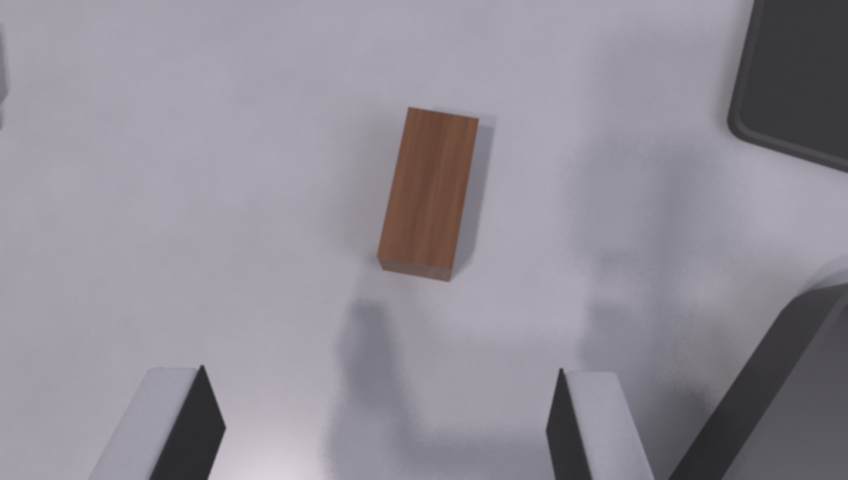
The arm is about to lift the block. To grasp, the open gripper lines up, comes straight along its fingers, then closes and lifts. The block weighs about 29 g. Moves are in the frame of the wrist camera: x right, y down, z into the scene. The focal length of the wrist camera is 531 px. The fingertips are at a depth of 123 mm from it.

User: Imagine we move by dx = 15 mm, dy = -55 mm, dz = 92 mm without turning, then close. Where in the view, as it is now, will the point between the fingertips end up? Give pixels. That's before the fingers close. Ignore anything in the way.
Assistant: (436, 196)

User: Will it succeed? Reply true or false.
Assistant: true
